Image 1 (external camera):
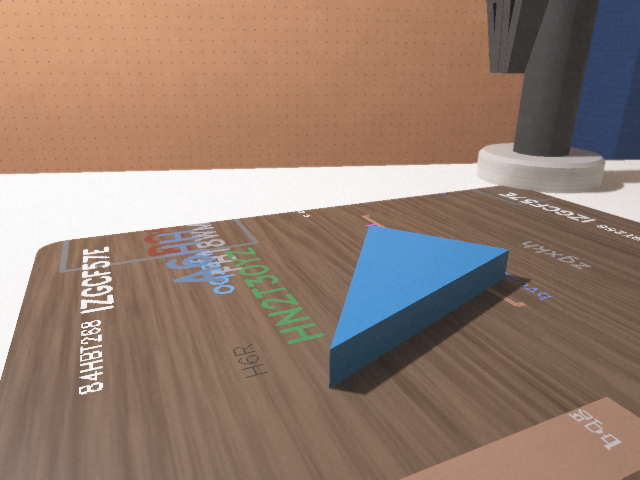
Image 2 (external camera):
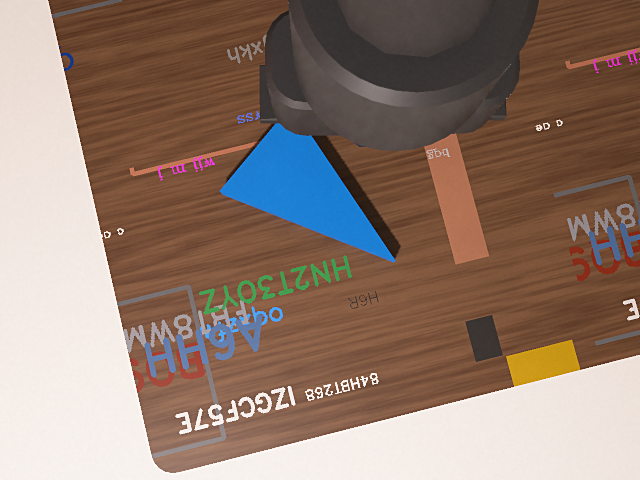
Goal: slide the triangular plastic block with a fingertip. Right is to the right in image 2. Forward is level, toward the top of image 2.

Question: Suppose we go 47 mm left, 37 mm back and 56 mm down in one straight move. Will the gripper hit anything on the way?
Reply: No
